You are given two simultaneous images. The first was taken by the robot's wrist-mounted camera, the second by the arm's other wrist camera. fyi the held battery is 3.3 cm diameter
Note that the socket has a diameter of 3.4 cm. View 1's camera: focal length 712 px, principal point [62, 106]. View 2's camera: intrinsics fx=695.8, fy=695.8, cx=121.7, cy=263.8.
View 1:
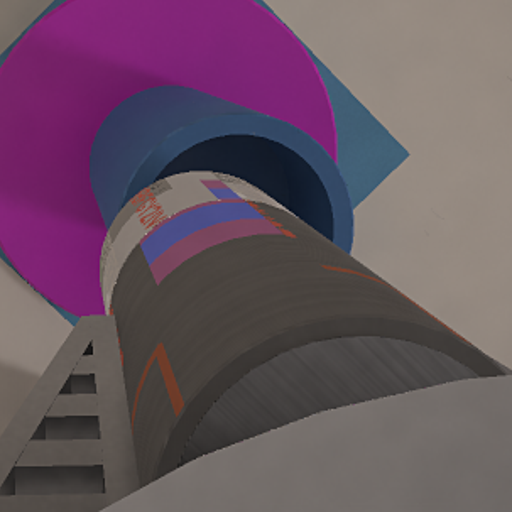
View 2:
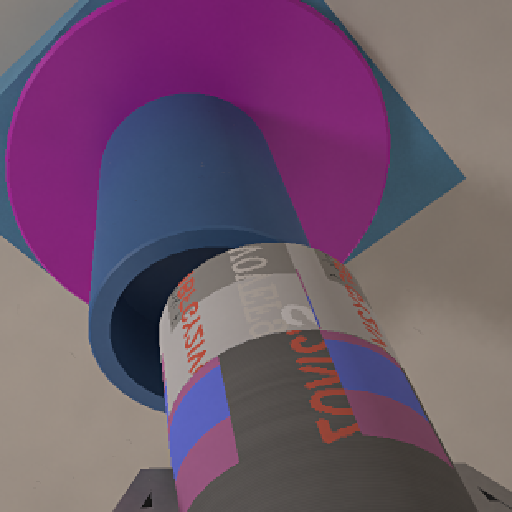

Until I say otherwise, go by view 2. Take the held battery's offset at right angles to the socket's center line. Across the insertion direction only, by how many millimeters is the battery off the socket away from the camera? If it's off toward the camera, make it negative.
-2.7 mm
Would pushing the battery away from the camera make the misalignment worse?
No
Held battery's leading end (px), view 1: [199, 269]
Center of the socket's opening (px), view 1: [236, 232]
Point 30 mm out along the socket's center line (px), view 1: [301, 297]
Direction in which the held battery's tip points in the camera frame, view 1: [-0.01, -0.09, 1.00]
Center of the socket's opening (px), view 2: [209, 331]
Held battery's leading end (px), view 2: [261, 328]
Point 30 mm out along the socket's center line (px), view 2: [231, 472]
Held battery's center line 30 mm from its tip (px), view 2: [306, 480]
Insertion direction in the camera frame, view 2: [0.01, -0.54, 0.84]
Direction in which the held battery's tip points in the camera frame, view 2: [-0.02, -0.55, 0.83]
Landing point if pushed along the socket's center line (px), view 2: [256, 309]
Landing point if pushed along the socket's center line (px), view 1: [192, 259]
